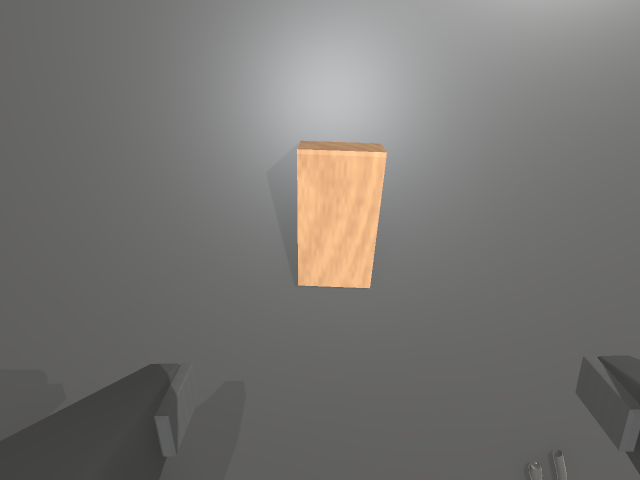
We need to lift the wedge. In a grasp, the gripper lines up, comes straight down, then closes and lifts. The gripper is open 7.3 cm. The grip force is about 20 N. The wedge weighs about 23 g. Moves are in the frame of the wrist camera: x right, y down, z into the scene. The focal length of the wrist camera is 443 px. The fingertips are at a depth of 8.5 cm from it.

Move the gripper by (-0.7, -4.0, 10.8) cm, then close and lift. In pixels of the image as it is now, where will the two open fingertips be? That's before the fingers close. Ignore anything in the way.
(248, 210) and (415, 205)

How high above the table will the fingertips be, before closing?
2.4 cm

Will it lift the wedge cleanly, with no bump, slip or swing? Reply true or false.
false

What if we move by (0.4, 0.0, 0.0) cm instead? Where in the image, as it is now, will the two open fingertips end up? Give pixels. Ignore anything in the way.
(216, 380) and (599, 374)
